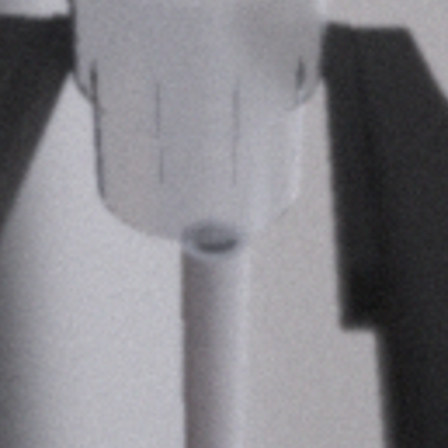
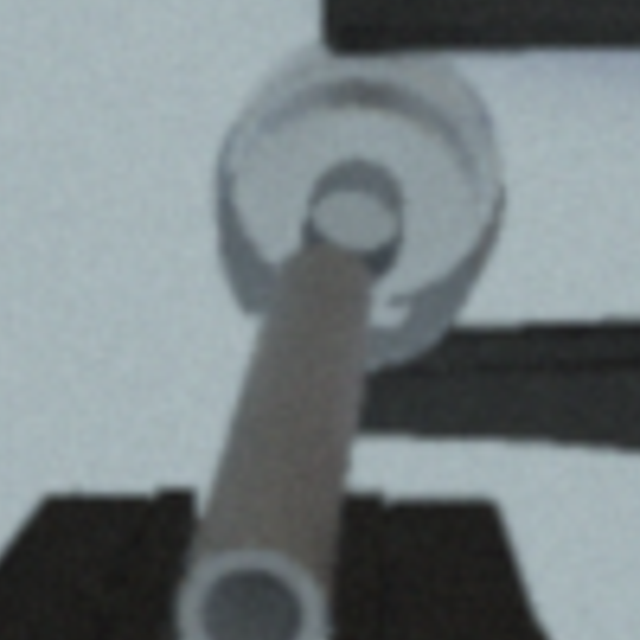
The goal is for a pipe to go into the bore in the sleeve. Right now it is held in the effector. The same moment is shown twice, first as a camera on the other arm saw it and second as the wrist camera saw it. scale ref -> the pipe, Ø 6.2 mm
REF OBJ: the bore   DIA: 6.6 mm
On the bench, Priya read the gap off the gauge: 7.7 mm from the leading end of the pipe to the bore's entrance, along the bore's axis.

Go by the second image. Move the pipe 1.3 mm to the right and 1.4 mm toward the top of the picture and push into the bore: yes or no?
Yes. It's already straight, so go ahead.
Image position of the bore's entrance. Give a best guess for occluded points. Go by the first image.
(198, 181)
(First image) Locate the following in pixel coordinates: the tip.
(214, 239)
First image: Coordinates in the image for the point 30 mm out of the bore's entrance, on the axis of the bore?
(199, 410)
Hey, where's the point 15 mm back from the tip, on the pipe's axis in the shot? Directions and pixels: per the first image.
(214, 353)
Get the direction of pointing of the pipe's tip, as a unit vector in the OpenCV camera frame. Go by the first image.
[0.00, -0.91, -0.42]
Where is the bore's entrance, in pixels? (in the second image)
(350, 240)
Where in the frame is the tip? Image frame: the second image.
(323, 291)
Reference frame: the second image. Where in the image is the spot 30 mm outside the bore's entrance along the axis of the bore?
(324, 378)
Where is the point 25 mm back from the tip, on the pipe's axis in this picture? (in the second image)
(295, 418)
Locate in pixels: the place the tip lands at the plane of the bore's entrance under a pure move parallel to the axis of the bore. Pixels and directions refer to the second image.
(330, 260)
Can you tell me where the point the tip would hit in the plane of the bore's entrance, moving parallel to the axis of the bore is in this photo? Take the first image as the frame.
(214, 172)
